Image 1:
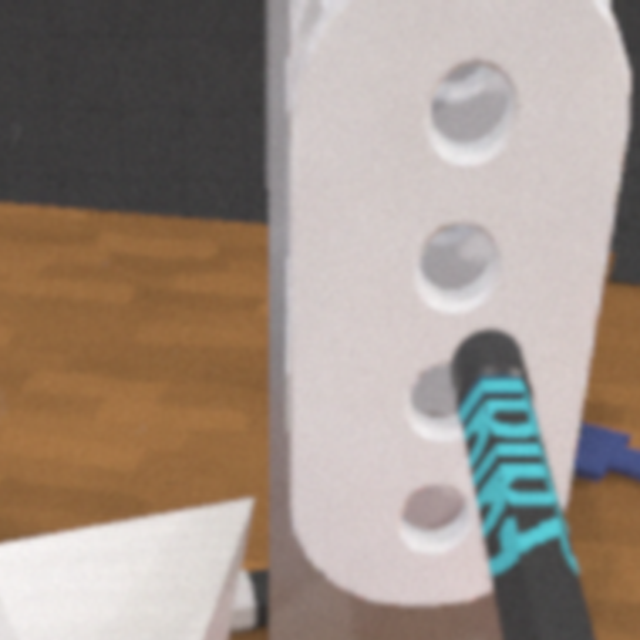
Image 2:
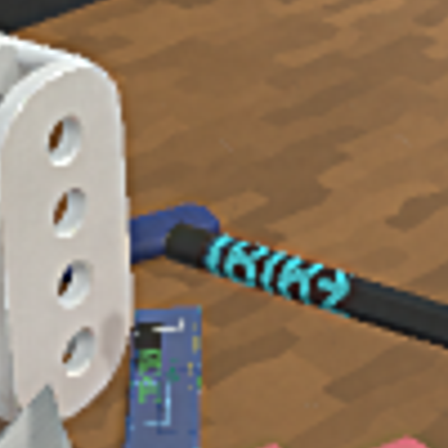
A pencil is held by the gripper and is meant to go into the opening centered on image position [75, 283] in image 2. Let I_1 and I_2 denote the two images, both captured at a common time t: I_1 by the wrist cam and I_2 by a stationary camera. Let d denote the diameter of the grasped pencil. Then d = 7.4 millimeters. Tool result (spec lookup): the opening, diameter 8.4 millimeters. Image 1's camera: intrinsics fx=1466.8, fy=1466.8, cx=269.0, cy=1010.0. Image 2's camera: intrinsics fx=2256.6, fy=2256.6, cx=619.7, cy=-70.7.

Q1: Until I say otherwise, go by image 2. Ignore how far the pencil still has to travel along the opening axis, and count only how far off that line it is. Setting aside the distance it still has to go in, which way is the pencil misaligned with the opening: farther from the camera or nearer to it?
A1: Nearer

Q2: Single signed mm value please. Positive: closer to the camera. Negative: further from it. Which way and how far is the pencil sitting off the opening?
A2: 9.2
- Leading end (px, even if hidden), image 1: (485, 361)
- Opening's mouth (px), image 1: (445, 402)
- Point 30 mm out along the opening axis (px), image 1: (467, 540)
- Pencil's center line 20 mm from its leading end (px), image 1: (509, 463)
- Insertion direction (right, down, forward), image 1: [0.00, -0.76, 0.65]
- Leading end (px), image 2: (172, 240)
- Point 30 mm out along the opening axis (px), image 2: (201, 326)
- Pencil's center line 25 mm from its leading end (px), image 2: (284, 275)
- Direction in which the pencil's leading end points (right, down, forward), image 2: [-0.89, -0.20, 0.41]
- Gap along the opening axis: 23.5 mm
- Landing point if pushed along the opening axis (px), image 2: (72, 208)
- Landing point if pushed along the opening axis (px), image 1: (465, 261)

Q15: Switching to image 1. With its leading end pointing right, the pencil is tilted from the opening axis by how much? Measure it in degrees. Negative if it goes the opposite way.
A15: -0.6
